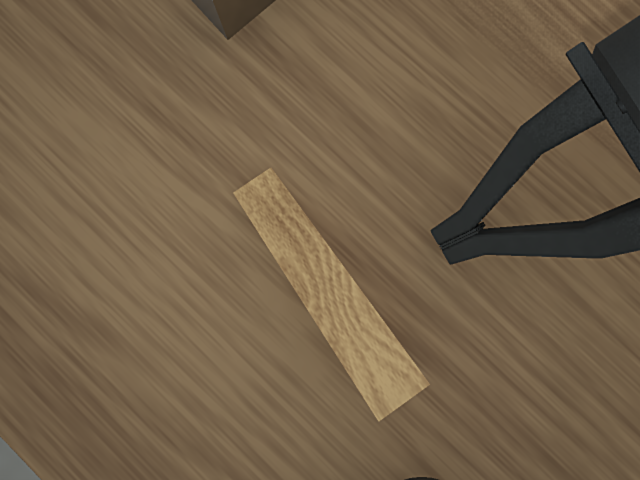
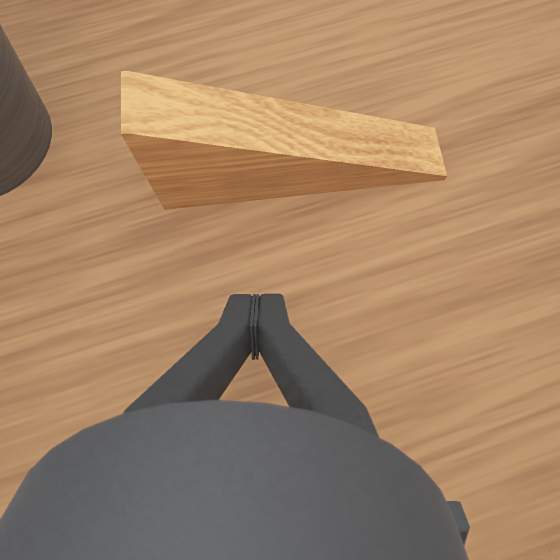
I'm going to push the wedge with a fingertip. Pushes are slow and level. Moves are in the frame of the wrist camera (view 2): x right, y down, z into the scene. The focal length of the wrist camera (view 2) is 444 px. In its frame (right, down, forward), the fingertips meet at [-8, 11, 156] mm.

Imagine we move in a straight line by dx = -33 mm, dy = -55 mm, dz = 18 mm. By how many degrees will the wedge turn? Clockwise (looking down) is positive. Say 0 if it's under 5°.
18

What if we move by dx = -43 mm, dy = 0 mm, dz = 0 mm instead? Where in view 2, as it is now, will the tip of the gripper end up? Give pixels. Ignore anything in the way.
[134, 310]
